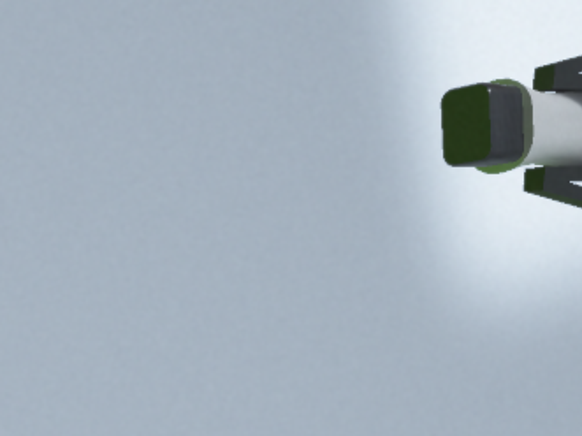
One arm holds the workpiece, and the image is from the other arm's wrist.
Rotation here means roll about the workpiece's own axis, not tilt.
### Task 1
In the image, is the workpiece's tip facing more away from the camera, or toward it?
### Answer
toward
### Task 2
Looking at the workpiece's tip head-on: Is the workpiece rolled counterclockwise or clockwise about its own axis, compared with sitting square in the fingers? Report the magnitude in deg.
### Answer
counterclockwise, 7°
